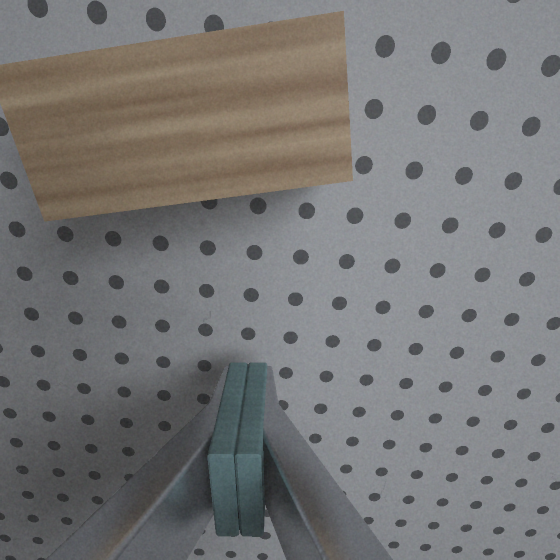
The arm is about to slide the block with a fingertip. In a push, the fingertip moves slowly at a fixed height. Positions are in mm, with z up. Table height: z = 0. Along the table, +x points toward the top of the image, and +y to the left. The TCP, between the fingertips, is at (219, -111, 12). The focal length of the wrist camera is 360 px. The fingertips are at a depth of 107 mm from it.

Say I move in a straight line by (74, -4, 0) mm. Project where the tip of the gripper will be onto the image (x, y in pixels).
(258, 126)

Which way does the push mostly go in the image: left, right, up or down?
up

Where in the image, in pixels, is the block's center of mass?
(195, 128)

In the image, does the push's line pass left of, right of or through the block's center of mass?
Right of it

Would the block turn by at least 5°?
Yes.
